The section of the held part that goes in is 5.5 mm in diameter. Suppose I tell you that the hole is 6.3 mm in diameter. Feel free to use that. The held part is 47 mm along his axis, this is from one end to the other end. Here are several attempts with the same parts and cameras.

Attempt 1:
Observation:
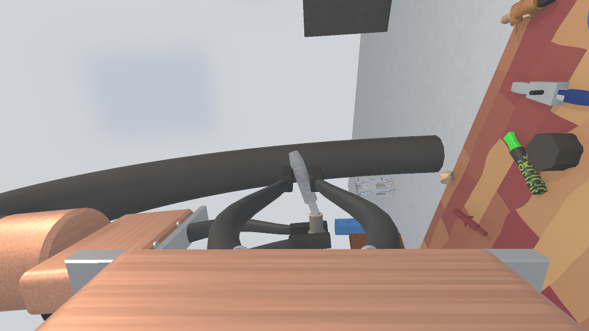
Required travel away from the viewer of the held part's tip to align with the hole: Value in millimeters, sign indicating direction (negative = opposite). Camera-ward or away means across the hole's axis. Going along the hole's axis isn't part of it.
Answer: 3.8

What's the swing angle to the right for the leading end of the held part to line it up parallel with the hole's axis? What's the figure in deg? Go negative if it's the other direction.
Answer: -16

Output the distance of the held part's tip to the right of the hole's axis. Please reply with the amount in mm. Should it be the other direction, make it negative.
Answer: 0.4

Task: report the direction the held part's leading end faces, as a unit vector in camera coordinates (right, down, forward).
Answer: [0.34, 0.92, 0.20]

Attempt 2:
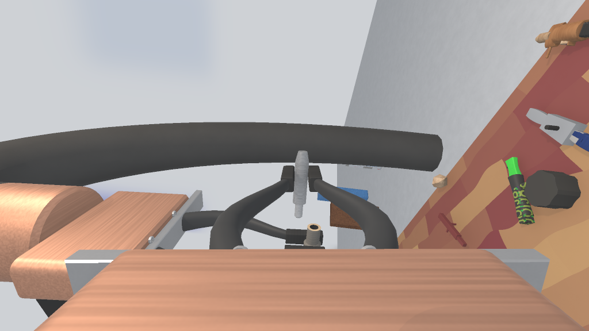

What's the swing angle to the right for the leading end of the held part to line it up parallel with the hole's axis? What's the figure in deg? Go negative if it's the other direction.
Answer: -1

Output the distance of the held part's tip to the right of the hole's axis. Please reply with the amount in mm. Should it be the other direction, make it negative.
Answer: -11.8

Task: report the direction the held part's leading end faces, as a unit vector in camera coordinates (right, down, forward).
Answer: [-0.06, 0.96, 0.28]

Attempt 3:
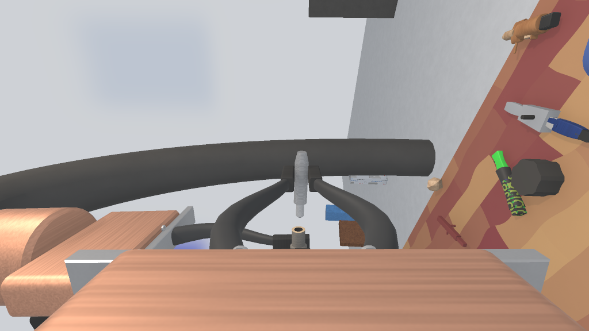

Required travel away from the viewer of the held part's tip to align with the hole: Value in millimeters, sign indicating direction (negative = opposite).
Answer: 1.1

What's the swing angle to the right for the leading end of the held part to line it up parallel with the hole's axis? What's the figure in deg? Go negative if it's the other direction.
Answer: 2

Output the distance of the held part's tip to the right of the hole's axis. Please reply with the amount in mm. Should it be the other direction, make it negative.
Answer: 1.0

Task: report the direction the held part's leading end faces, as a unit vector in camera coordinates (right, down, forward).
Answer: [-0.03, 0.95, 0.32]

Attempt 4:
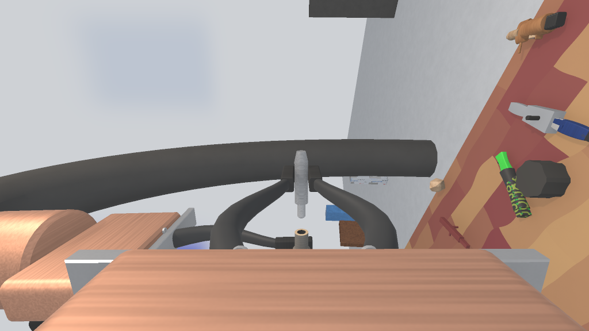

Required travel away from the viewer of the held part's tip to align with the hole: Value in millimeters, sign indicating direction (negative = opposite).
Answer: 0.0

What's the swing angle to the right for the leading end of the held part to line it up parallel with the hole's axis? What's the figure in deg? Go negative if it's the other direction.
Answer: 0

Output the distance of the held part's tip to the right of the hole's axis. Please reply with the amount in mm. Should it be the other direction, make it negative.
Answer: 0.0

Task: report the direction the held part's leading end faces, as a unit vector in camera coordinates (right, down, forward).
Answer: [0.01, 0.96, 0.26]

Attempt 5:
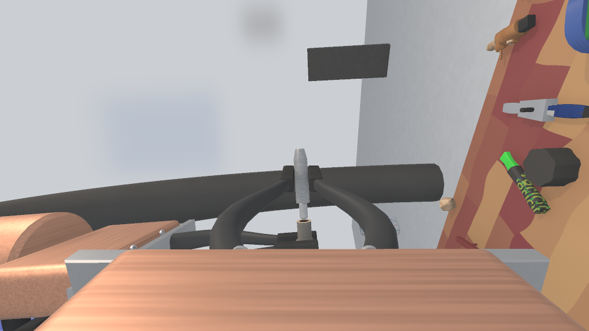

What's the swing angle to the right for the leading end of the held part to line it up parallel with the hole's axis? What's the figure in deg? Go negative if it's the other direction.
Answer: 0

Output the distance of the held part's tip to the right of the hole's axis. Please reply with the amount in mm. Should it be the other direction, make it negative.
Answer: 0.1

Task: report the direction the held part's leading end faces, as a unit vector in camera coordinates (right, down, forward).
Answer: [0.06, 1.00, 0.05]

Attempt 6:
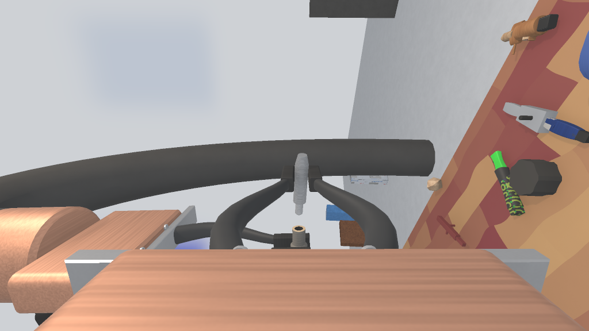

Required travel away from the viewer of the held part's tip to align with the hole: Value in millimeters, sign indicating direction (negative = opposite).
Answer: -1.2

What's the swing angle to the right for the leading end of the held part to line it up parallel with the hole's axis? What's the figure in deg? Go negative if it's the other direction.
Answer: 3

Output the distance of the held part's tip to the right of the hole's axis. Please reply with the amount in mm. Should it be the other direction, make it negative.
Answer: 0.0

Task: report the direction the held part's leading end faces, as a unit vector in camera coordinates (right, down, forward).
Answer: [-0.05, 0.88, 0.47]

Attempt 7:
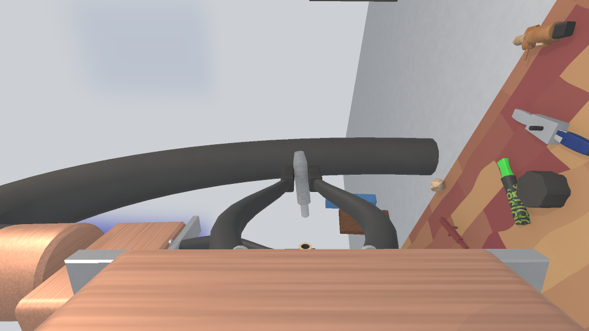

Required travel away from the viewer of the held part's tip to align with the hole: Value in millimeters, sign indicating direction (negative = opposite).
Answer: -1.6

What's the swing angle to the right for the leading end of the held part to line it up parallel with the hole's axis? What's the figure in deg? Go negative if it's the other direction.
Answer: -5

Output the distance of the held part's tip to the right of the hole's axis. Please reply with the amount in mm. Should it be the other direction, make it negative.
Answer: 0.0

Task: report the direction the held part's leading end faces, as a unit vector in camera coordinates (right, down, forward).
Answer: [0.10, 0.94, 0.31]

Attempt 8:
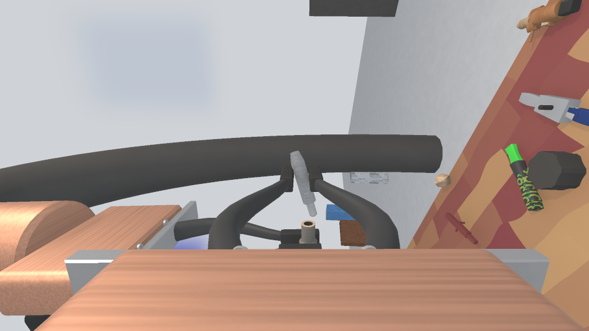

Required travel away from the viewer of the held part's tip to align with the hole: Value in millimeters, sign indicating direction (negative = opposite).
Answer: -5.9

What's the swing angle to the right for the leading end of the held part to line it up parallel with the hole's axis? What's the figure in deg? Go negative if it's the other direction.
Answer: -16

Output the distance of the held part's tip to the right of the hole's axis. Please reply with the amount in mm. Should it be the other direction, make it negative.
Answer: 3.7

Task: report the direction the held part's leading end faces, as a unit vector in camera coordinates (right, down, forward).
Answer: [0.28, 0.92, 0.26]
